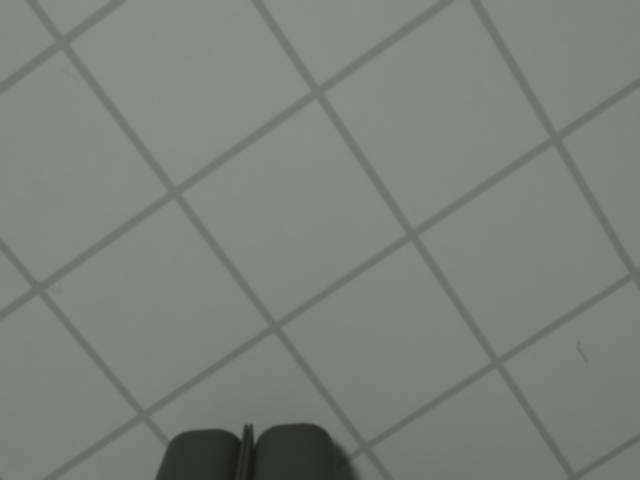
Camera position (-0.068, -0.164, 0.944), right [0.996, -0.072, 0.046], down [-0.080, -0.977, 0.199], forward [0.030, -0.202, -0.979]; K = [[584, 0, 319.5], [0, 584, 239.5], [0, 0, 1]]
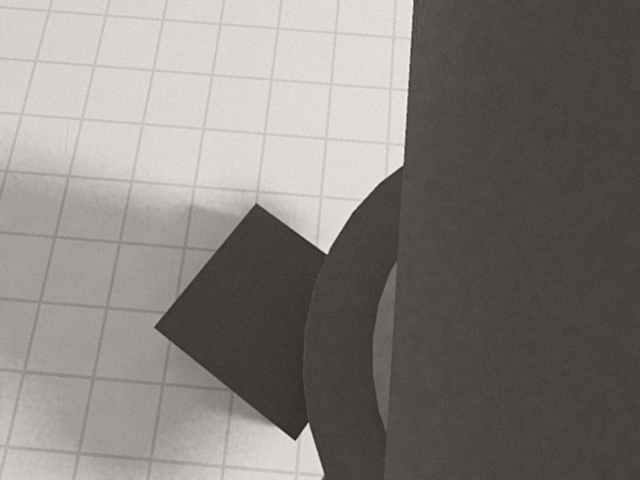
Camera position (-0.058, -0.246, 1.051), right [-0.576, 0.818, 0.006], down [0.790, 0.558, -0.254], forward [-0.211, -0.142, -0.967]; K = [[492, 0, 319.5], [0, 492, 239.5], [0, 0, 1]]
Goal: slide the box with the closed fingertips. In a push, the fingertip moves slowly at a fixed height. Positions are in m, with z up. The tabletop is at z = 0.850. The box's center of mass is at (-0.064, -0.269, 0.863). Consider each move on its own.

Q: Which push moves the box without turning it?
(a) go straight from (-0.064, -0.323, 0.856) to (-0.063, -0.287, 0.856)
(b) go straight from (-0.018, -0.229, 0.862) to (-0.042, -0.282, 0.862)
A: (a)
